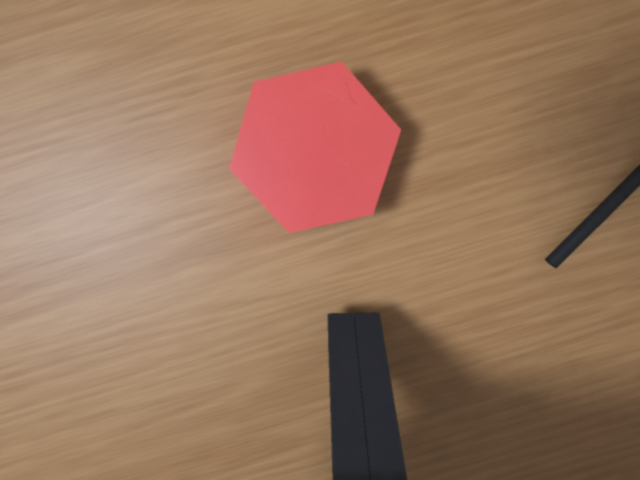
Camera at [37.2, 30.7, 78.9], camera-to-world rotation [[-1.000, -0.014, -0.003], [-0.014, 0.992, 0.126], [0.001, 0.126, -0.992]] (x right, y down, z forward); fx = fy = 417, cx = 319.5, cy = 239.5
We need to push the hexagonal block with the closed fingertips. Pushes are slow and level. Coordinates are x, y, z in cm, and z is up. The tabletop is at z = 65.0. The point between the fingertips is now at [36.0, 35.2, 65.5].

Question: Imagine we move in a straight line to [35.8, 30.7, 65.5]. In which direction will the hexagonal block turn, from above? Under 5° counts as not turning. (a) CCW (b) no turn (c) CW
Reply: a

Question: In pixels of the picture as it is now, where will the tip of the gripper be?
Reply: [364, 188]

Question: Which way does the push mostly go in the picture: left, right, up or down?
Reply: up

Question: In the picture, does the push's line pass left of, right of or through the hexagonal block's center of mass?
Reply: Right of it
